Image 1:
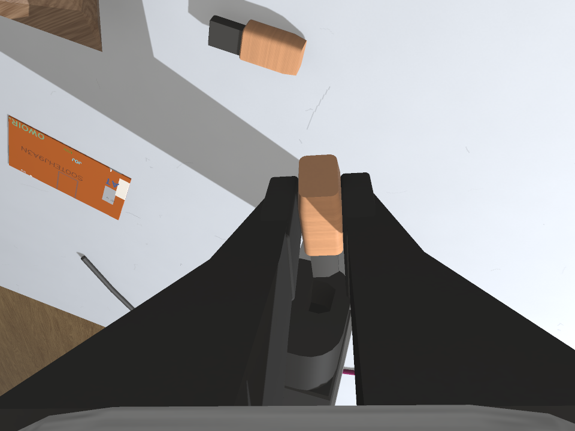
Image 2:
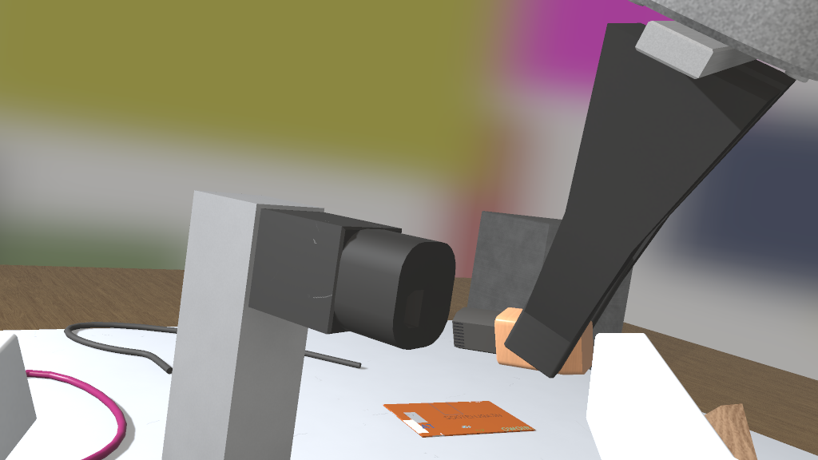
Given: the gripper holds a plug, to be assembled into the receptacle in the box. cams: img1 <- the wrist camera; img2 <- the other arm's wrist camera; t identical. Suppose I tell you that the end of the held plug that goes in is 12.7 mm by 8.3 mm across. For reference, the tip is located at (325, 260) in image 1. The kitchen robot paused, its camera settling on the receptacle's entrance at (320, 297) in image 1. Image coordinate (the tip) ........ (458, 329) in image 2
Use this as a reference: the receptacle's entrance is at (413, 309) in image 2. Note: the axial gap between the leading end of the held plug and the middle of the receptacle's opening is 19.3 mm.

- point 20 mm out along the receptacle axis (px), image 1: (324, 264)
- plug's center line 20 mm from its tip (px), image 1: (322, 225)
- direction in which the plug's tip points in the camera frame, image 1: [0.11, 0.59, 0.80]
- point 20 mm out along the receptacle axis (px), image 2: (461, 323)
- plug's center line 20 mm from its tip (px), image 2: (515, 337)
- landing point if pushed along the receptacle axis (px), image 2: (412, 315)
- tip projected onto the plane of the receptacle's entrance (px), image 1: (322, 292)
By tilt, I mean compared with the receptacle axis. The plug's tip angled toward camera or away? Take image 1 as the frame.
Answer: away
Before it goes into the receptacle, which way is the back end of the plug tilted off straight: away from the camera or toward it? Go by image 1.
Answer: The back end is tilted 6° toward the camera.
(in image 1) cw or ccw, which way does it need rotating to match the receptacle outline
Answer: cw
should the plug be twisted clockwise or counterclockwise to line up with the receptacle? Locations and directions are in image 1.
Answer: clockwise
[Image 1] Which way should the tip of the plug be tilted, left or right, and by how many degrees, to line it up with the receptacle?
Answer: Left, 6 degrees
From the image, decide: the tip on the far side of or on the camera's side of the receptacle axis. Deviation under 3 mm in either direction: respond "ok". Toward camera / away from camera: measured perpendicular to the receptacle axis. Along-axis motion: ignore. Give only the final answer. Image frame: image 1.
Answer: ok
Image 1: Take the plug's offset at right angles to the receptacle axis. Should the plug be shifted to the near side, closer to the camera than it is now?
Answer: Yes
